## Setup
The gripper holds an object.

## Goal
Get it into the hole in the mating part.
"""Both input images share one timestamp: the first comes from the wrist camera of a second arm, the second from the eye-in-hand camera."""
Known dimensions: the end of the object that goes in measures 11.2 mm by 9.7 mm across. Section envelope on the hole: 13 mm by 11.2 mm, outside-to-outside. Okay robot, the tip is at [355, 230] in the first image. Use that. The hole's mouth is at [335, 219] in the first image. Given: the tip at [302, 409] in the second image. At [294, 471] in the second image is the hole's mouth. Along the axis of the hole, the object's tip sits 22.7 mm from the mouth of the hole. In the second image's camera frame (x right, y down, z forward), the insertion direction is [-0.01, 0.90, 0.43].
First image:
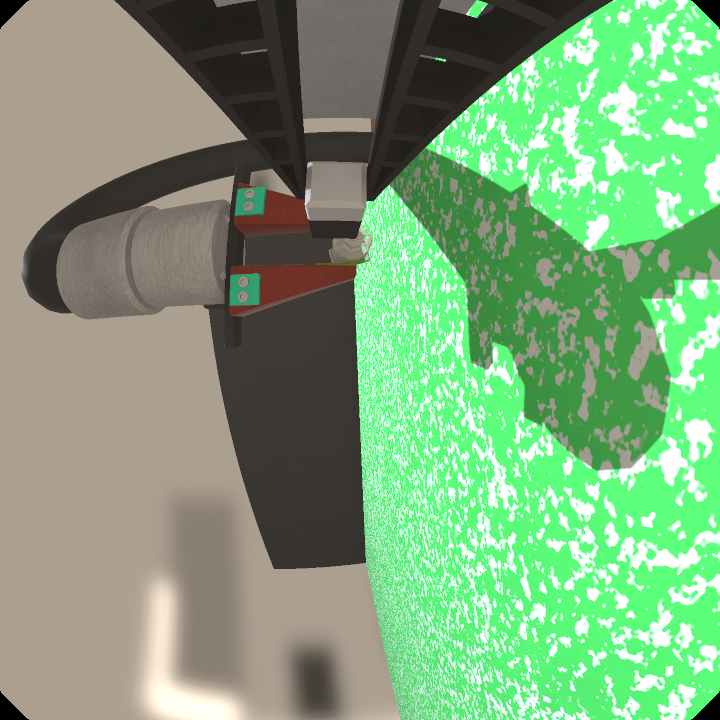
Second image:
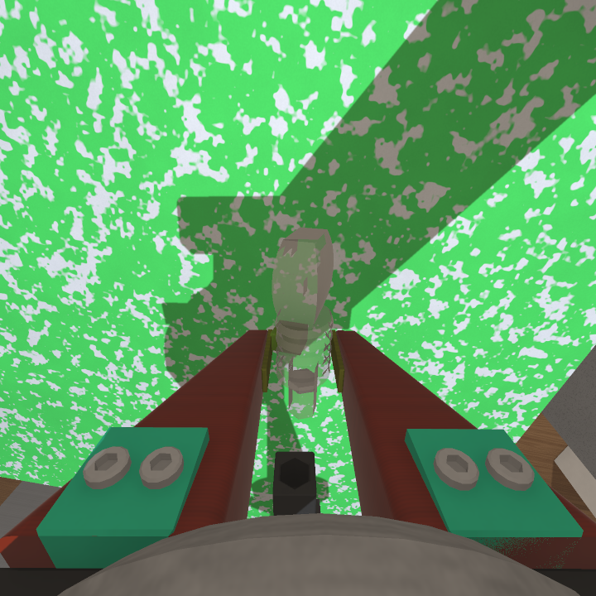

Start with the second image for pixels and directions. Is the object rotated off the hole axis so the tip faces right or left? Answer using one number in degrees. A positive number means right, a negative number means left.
0
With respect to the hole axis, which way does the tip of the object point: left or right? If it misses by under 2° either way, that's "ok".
ok
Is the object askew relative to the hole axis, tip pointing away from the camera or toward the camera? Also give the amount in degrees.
0°
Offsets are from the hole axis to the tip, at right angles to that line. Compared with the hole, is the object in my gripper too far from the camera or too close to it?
It's too far from the camera.
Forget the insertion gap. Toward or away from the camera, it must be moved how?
Toward the camera
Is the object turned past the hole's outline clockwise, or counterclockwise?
clockwise
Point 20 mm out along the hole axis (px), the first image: [334, 233]
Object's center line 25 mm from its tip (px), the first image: [352, 243]
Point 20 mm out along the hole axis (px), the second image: [295, 435]
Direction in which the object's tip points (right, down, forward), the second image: [-0.01, 0.90, 0.43]
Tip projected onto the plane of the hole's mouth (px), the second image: [301, 448]
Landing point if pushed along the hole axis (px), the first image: [359, 214]
